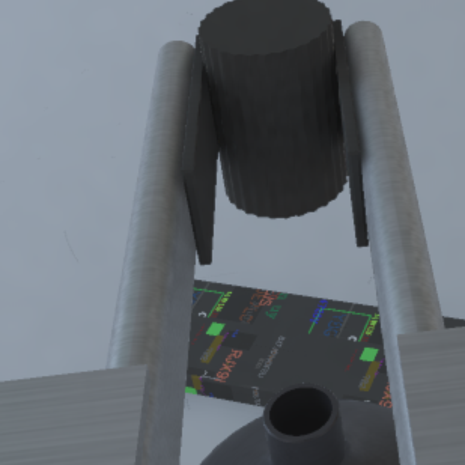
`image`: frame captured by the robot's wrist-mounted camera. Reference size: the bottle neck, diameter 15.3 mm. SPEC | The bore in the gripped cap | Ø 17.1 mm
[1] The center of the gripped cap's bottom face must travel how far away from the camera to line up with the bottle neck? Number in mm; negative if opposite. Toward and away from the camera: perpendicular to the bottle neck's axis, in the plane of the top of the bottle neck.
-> -2

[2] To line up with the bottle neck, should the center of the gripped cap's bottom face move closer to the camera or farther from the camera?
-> Closer

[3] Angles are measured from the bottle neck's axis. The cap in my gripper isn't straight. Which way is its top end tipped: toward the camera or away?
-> Toward the camera.

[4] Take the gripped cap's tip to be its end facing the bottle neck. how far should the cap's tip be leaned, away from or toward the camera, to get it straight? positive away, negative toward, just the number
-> -2°

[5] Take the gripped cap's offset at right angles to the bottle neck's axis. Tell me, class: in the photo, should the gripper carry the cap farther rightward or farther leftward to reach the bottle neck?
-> It should carry it farther leftward.

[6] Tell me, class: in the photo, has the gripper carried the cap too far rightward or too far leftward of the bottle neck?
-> It has carried it too far rightward.

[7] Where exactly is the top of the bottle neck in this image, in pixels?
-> (300, 411)

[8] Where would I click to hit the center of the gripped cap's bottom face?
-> (286, 180)

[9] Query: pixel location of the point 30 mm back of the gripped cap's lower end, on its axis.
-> (265, 29)

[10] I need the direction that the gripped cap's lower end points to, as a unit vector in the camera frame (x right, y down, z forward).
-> [0.07, 0.86, 0.50]

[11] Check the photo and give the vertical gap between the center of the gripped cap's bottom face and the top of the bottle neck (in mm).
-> 53 mm

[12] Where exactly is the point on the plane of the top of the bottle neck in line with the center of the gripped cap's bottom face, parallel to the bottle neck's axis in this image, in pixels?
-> (323, 399)

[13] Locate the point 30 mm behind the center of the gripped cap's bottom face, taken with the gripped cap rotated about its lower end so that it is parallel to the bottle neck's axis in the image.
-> (260, 28)

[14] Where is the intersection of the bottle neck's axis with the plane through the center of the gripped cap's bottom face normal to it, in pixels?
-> (260, 191)
